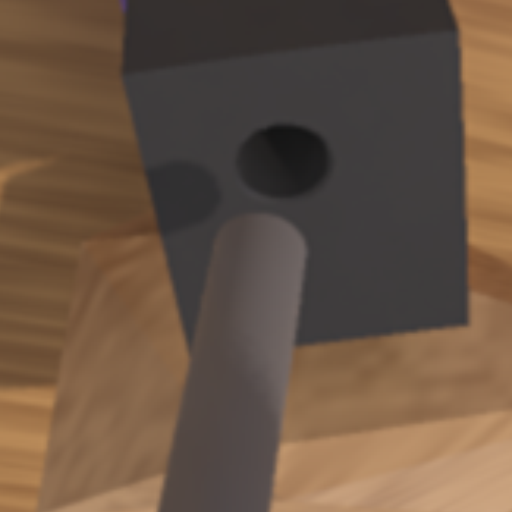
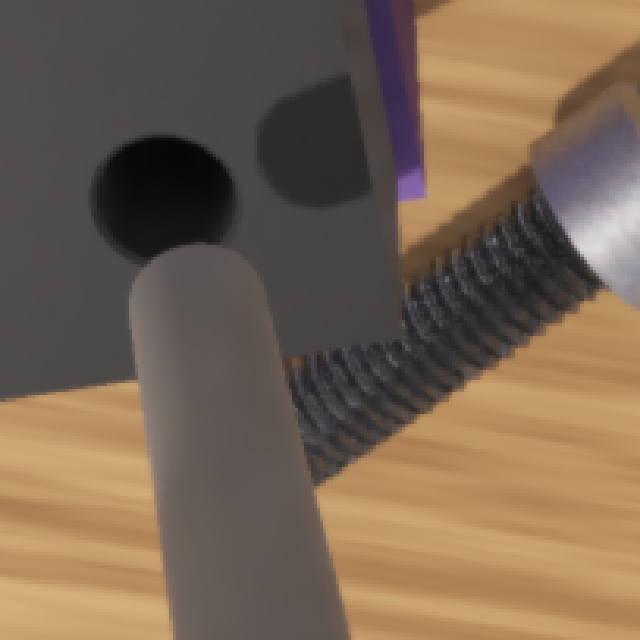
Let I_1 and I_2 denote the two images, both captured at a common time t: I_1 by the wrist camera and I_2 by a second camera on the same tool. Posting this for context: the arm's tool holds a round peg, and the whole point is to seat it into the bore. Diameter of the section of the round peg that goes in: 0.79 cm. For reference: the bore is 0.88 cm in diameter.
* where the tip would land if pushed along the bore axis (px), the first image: (253, 162)
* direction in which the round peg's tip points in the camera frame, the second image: [-0.18, -0.54, 0.82]
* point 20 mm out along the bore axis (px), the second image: (135, 368)
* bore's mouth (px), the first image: (283, 164)

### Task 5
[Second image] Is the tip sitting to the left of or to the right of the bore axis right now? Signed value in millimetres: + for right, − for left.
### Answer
+2.8

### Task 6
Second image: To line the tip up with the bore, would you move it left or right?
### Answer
left
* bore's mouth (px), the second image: (166, 203)

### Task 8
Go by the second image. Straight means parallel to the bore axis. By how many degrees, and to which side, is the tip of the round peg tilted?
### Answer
9.3° to the left

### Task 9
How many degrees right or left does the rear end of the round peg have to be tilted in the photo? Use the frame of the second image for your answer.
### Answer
9.3° left.
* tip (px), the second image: (197, 304)
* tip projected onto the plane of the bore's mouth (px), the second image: (211, 205)
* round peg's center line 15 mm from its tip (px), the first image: (238, 371)
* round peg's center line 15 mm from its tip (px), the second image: (224, 446)
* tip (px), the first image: (260, 249)
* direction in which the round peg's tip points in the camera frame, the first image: [0.15, -0.74, 0.66]
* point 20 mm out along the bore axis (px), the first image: (299, 308)

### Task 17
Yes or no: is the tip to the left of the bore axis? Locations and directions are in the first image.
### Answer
yes

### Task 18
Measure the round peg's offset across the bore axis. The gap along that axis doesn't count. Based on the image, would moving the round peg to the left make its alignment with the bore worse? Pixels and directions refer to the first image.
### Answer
Yes
